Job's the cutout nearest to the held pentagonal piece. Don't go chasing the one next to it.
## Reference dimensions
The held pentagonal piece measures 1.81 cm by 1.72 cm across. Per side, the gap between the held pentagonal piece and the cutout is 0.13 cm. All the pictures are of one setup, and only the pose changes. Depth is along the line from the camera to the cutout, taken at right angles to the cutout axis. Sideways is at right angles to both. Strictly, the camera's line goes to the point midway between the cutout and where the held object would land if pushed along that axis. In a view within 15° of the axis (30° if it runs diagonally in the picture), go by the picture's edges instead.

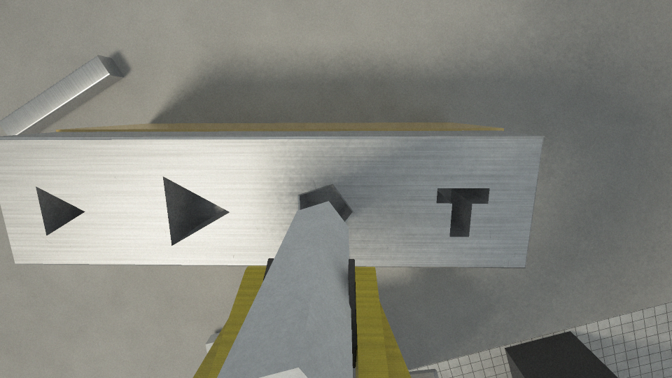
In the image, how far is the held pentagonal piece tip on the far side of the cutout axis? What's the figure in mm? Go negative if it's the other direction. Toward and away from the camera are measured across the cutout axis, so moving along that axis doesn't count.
0.0
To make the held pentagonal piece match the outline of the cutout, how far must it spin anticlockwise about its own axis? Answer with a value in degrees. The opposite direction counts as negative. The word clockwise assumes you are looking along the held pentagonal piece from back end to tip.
0
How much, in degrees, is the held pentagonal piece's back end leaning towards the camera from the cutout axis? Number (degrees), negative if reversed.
0
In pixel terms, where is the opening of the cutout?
(323, 212)
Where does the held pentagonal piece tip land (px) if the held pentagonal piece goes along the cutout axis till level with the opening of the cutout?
(323, 212)
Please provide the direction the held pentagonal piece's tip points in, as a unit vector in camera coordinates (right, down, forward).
[0.03, -0.23, 0.97]
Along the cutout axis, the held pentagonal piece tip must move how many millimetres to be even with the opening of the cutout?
16.1 mm

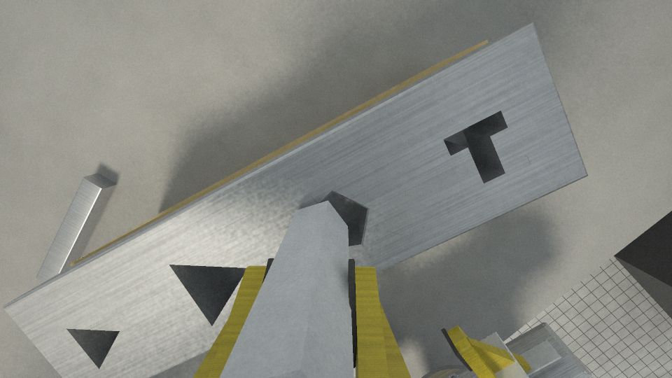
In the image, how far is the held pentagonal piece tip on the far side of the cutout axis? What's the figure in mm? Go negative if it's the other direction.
1.1
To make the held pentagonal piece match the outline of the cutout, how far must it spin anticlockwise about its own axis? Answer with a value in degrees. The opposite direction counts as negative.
28
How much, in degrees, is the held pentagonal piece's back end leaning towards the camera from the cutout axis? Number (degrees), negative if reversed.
0
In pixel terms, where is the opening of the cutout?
(338, 223)
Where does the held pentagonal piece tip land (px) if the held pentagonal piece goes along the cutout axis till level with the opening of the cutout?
(320, 224)
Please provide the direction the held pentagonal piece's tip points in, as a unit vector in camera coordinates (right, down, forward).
[0.02, -0.24, 0.97]
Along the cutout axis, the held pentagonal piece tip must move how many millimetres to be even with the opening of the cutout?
1.7 mm

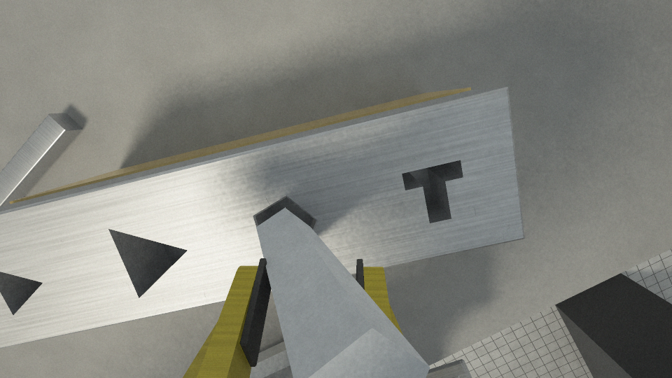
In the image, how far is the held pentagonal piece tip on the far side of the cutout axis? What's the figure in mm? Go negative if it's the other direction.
0.6
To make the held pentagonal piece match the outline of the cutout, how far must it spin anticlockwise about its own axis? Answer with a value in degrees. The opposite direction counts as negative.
1
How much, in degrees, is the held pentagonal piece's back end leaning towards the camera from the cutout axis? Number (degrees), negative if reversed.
13
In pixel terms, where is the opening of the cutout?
(285, 228)
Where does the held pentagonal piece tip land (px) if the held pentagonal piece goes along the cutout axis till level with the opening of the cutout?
(285, 230)
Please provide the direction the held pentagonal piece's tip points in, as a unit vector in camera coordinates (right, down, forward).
[-0.29, -0.15, 0.94]
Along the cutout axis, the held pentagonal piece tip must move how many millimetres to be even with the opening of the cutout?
4.7 mm

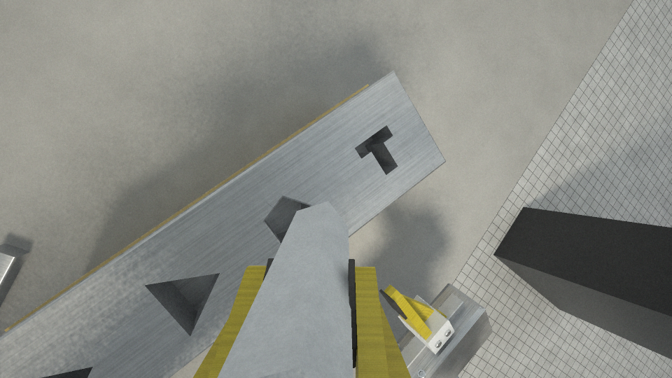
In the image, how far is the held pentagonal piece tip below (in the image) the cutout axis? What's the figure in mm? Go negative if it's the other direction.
-3.6
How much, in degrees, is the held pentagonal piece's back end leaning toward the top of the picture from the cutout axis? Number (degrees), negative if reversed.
-10
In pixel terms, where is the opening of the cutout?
(290, 221)
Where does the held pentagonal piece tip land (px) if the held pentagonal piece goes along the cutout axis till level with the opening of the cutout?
(300, 212)
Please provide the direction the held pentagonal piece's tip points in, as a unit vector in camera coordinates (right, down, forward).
[0.03, -0.23, 0.97]
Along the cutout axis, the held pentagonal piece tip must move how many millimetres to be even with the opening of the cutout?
Hard to tell when looking along the axis: about 23 to 39 mm. A look from the side would settle it.

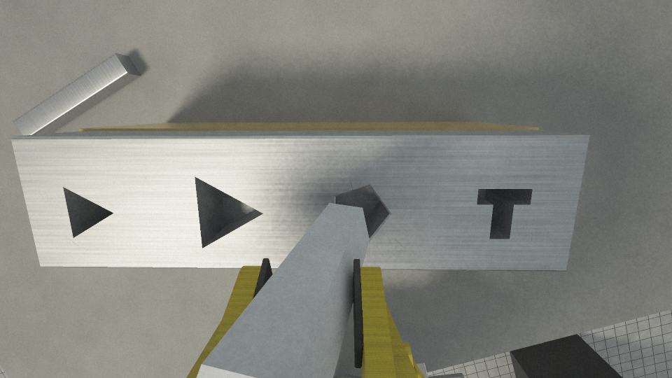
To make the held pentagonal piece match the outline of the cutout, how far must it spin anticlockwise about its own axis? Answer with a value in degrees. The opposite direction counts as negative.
23
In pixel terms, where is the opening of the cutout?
(359, 214)
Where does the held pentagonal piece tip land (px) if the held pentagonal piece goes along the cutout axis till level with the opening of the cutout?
(343, 215)
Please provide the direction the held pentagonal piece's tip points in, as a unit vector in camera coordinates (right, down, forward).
[0.20, -0.23, 0.95]
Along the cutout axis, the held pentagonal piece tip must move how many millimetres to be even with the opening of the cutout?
13.2 mm

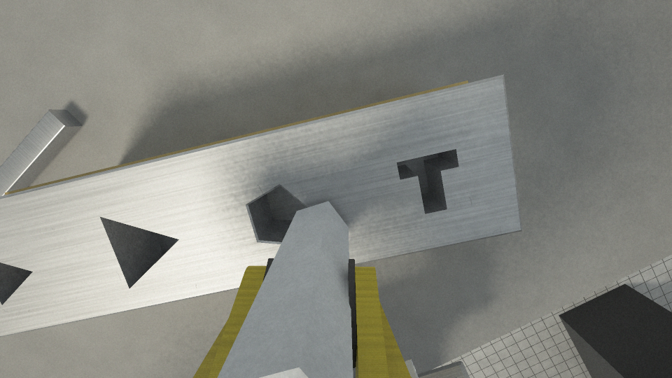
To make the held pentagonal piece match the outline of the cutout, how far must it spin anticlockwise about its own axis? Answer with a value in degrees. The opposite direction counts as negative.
13
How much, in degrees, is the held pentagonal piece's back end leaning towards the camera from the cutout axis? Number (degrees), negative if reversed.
0
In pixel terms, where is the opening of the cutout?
(278, 217)
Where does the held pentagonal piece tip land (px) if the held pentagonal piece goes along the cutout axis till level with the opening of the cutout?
(320, 225)
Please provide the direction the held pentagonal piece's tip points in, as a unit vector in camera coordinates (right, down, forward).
[0.03, -0.23, 0.97]
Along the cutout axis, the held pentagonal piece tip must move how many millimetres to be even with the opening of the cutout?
1.9 mm

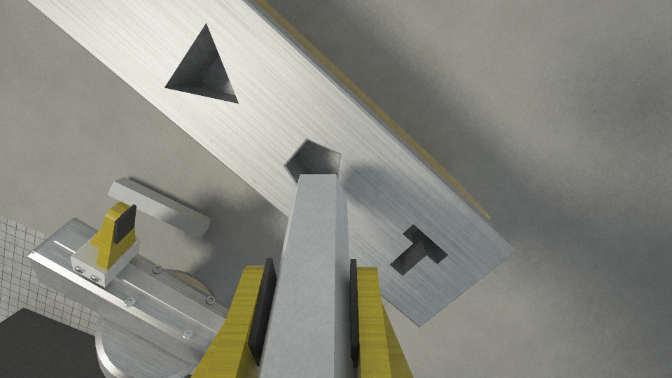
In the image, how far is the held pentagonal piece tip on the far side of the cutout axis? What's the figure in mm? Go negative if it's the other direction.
0.7
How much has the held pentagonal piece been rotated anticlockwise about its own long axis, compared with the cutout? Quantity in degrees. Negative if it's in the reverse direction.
23
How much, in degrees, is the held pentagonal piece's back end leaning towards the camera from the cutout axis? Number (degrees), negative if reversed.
-12
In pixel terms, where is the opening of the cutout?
(314, 169)
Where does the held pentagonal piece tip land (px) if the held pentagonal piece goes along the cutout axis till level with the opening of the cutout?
(326, 177)
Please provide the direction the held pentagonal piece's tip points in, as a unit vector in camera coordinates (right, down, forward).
[0.01, -0.55, 0.83]
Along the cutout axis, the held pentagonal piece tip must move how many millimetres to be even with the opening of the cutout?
20.1 mm
